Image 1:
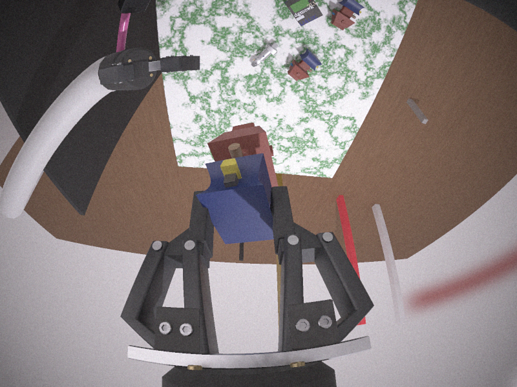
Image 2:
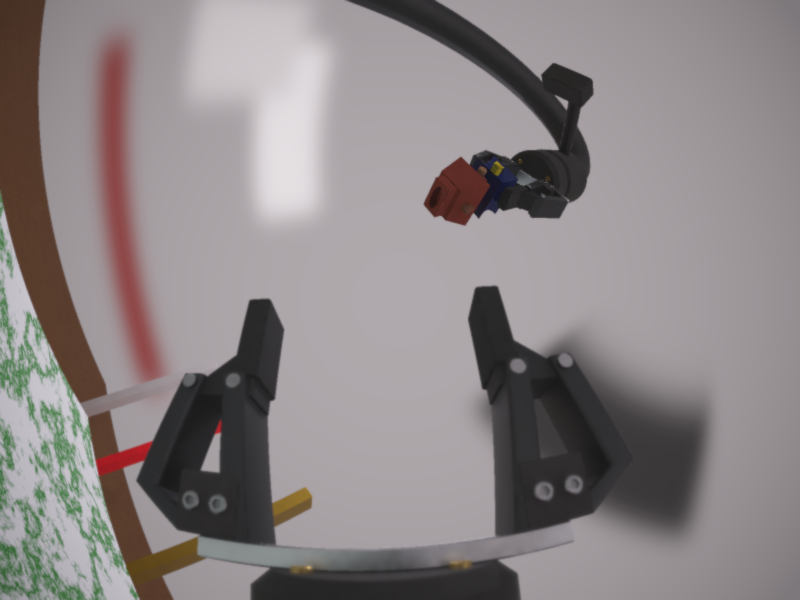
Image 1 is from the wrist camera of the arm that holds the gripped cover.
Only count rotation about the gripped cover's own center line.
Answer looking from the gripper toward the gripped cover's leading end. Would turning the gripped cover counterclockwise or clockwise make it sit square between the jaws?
clockwise
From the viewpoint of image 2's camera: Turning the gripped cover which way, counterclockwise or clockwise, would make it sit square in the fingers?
counterclockwise
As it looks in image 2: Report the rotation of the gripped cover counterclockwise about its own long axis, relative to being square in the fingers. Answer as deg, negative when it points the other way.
-11
